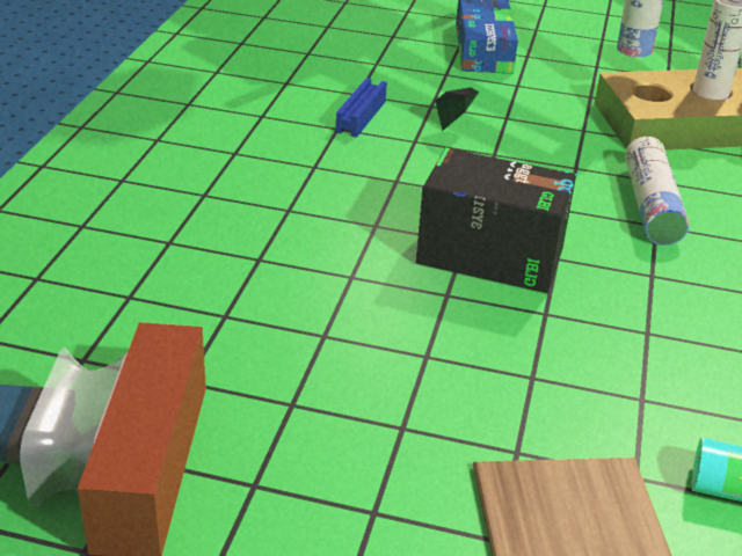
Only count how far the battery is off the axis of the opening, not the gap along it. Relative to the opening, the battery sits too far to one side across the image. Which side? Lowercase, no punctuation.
left
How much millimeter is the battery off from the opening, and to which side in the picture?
10 mm to the left
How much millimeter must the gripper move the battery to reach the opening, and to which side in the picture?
10 mm to the right
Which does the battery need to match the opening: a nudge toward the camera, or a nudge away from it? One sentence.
It needs a nudge toward the camera.
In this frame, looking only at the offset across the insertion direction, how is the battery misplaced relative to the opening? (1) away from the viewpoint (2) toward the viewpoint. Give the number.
1
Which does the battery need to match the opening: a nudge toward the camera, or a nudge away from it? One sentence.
It needs a nudge toward the camera.
